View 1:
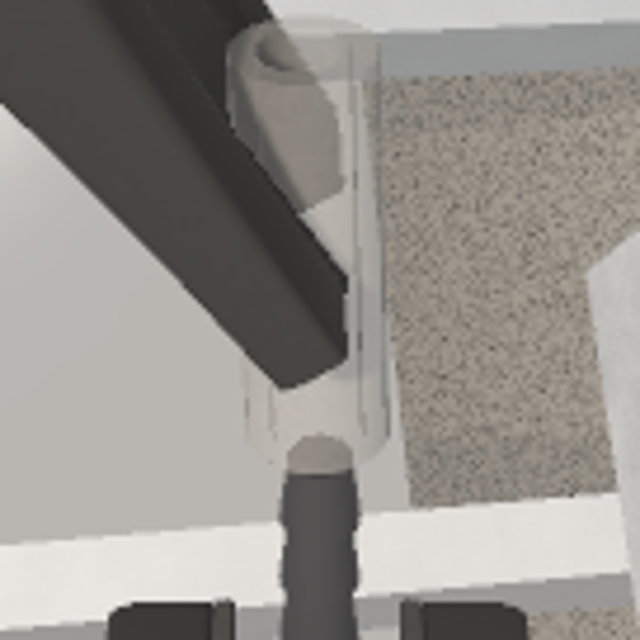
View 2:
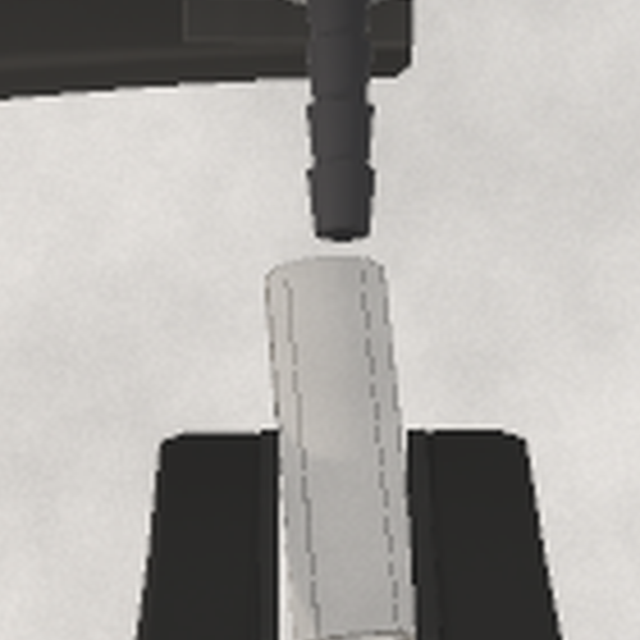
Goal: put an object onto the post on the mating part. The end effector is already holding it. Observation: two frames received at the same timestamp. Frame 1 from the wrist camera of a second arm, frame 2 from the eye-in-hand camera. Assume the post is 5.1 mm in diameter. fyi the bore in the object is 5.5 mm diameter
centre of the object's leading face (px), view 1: (318,433)

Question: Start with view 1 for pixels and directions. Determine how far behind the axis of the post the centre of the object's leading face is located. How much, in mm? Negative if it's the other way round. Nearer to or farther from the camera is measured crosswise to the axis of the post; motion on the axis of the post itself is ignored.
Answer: -1.4

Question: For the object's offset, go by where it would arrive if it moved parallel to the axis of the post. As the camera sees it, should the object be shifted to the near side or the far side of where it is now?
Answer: the far side
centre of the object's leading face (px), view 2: (324,272)
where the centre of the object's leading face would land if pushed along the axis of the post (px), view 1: (317,471)
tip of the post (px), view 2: (342,234)

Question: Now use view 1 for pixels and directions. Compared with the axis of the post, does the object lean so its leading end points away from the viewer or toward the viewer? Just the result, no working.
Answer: toward

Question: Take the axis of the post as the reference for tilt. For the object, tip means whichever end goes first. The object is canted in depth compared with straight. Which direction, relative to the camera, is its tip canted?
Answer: Toward the camera
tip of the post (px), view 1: (320,456)

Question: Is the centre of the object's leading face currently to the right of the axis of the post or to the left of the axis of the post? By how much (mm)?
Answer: left, 0.2 mm

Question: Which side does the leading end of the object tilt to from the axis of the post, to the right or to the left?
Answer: right

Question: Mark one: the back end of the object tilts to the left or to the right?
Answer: left
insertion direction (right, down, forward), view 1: [0.00, 0.90, 0.44]
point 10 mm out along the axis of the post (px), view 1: (321,321)
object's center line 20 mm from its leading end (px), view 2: (351,560)
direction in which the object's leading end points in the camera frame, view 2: [-0.08, -0.88, 0.47]
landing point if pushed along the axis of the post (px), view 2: (323,233)
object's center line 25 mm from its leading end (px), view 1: (303,54)
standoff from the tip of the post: 2.9 mm
